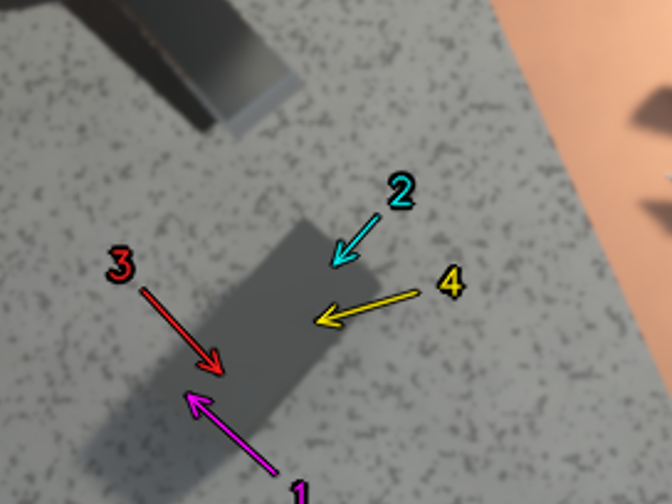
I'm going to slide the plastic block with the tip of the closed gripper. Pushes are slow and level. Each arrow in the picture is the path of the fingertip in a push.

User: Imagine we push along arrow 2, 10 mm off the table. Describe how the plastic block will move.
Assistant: It slides along with almost no turn.
